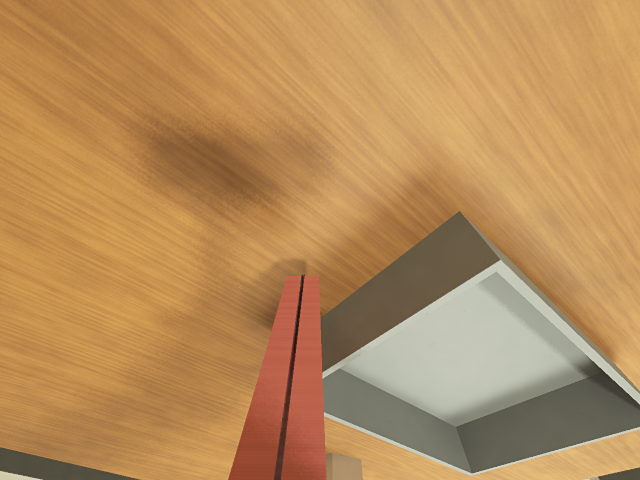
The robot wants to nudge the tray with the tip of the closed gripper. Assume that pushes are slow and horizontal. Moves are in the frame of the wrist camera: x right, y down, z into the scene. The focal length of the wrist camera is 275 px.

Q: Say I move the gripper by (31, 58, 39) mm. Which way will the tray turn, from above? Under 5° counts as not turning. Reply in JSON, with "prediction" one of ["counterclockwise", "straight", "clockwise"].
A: {"prediction": "counterclockwise"}
